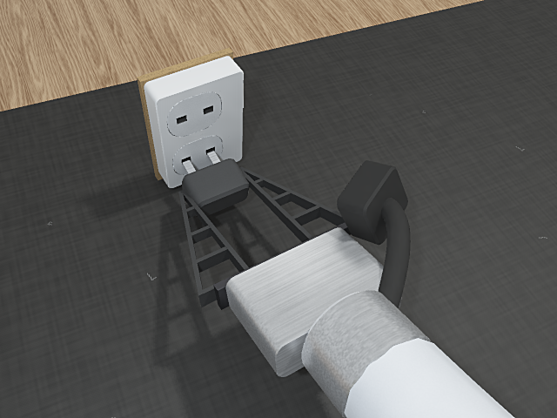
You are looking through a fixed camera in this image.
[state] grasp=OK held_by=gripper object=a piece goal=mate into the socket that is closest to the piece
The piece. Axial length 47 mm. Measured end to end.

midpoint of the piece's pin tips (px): (198, 157)
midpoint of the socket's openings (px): (198, 155)
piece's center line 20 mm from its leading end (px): (209, 176)
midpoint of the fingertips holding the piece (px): (211, 181)
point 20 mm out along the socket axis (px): (209, 171)
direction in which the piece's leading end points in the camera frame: [-0.50, -0.79, 0.36]
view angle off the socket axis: 51°
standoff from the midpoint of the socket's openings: 1.6 mm
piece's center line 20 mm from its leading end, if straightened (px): (209, 173)
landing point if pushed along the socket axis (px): (197, 156)
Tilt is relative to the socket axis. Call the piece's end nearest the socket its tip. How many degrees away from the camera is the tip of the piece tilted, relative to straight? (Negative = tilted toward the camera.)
-8°
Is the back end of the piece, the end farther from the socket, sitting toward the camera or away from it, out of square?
Away from it
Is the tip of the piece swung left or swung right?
It's swung right.
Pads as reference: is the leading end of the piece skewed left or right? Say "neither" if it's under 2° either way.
neither
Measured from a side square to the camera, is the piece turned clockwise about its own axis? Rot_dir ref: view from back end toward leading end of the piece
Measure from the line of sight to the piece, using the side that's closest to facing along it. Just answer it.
yes
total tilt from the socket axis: 9°
